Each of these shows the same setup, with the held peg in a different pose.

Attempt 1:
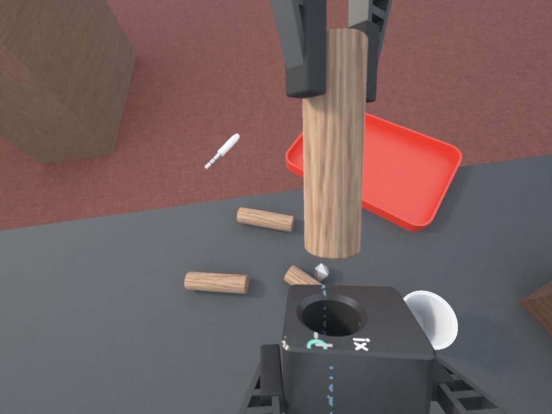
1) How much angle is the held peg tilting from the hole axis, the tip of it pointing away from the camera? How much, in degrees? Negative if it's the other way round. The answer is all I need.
0

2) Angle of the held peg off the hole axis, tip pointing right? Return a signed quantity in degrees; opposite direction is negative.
0

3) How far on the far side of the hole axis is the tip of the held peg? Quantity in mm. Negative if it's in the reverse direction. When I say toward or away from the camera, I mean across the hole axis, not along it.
0.0

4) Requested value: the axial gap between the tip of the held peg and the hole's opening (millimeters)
25.0

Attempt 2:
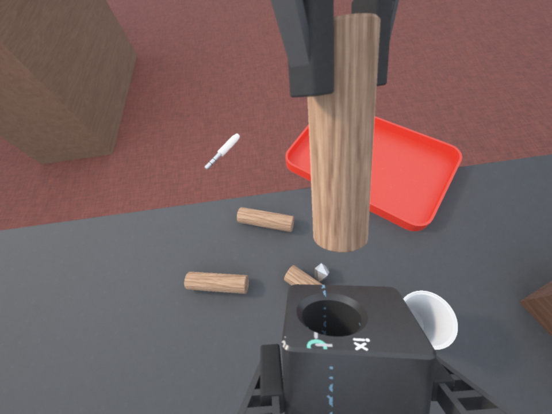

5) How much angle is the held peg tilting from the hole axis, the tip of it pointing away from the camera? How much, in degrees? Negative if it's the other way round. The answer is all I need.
12

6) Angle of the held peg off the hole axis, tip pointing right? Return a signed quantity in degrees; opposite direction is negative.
1

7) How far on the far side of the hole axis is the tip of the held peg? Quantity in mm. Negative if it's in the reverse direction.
4.1

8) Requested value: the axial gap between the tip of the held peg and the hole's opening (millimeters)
27.5

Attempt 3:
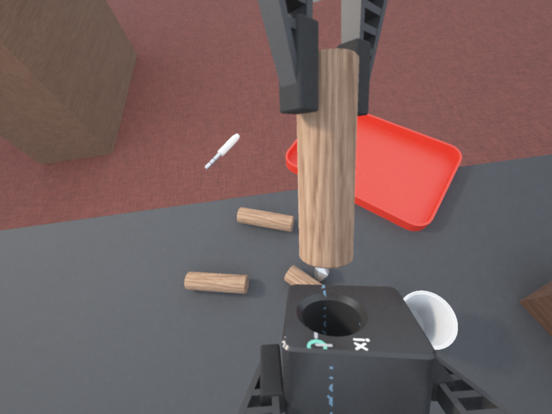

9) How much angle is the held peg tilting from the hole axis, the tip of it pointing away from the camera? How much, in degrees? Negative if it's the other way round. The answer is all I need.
0

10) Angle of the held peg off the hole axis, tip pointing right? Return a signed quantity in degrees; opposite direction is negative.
0

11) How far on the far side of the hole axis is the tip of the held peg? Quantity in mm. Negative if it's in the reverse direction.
1.6

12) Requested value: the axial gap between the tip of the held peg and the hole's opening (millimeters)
20.9

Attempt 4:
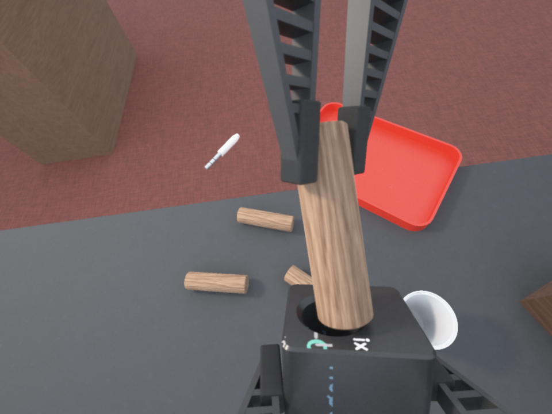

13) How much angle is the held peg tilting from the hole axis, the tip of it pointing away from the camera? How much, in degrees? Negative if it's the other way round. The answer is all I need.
-6

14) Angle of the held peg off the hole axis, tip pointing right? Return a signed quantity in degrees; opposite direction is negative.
9

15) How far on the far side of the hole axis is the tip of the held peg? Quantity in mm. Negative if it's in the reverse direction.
-4.0

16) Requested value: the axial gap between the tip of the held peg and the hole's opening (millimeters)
1.7

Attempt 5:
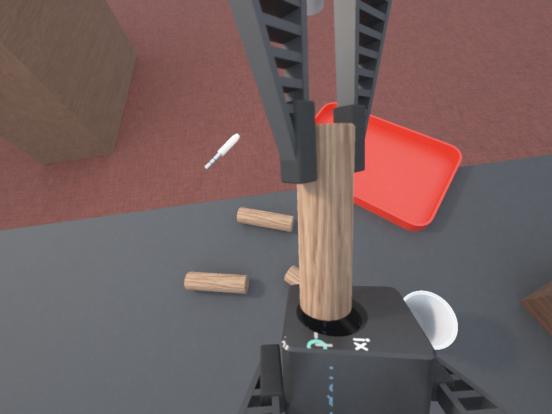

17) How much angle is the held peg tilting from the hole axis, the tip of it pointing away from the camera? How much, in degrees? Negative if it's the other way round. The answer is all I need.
0

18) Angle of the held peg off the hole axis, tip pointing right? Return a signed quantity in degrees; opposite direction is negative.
0

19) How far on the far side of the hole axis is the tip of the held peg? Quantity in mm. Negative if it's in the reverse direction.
1.5

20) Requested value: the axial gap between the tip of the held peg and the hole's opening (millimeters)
1.2

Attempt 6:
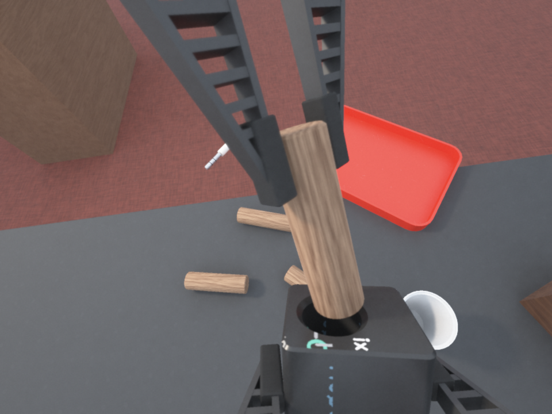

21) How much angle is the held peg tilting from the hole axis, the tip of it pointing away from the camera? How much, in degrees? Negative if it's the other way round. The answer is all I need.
12

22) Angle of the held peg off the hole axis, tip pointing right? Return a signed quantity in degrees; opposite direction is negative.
12

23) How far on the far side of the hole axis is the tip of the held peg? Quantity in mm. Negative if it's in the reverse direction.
3.7

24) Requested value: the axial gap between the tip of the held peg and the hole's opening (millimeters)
2.6

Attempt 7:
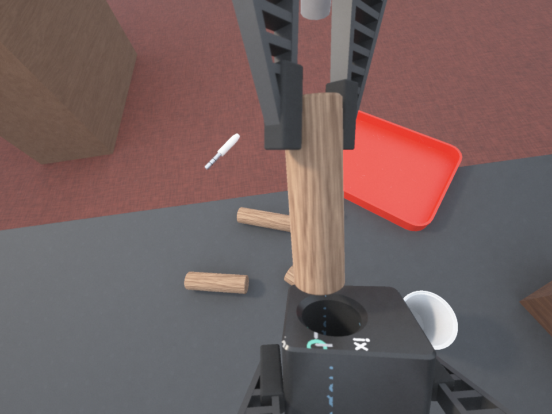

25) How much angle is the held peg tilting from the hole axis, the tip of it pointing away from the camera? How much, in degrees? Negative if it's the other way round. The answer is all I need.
2

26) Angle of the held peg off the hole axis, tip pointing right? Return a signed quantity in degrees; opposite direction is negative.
2

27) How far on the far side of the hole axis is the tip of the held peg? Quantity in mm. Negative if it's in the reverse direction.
3.5

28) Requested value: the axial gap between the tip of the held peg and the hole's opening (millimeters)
10.0

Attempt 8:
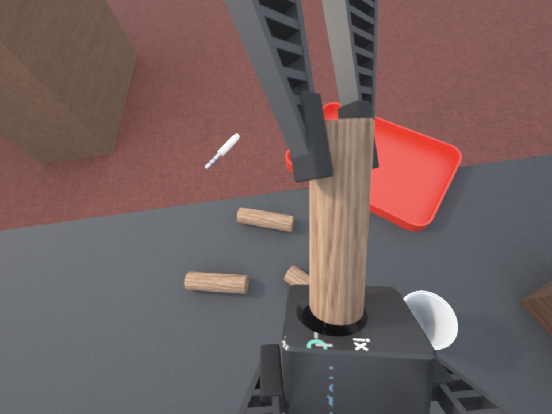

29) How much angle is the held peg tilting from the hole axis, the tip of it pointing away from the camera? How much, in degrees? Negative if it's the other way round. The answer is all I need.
2

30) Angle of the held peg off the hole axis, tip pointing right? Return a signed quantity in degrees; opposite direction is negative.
-1

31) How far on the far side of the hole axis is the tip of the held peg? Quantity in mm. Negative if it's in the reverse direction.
-1.1

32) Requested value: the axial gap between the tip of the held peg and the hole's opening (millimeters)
2.2
